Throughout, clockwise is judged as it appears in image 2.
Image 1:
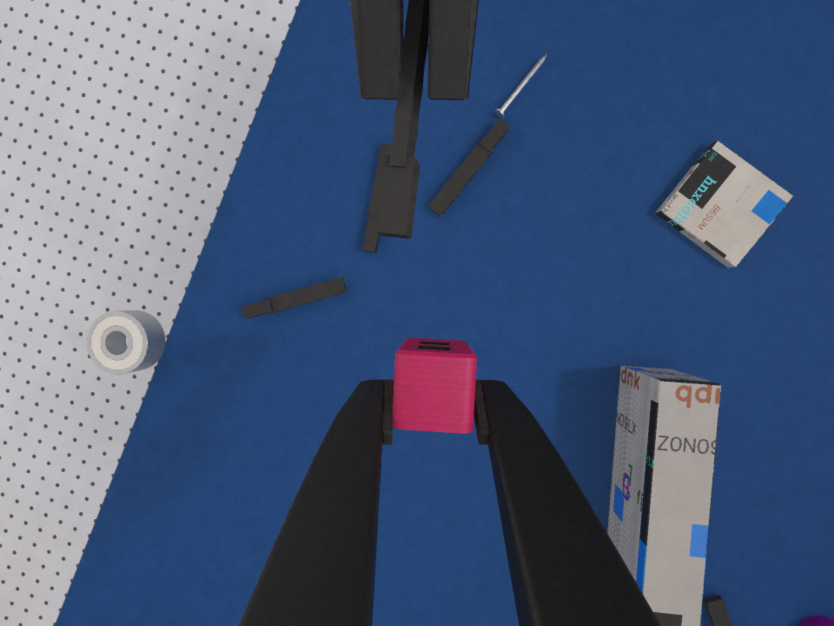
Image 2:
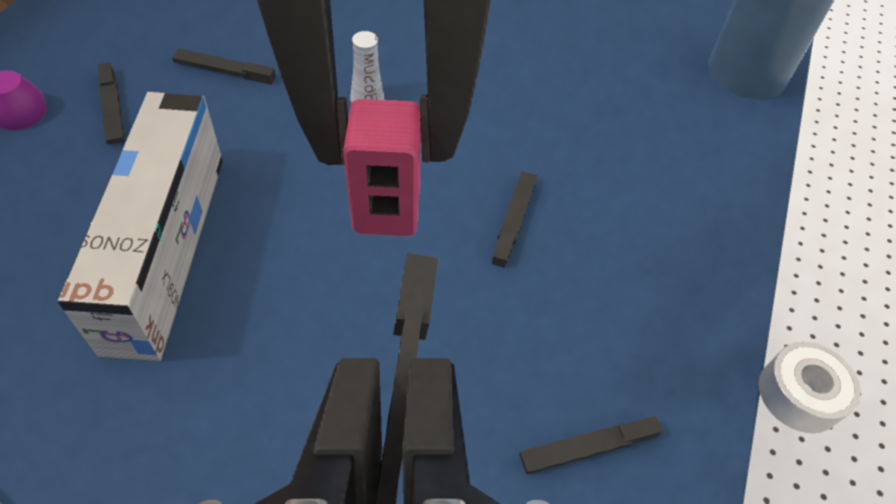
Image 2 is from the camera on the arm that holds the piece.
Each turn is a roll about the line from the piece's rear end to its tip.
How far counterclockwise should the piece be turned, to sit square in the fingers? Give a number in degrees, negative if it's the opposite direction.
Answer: +9
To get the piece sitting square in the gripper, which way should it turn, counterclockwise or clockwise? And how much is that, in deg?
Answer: 9° counterclockwise
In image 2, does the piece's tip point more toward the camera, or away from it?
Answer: away
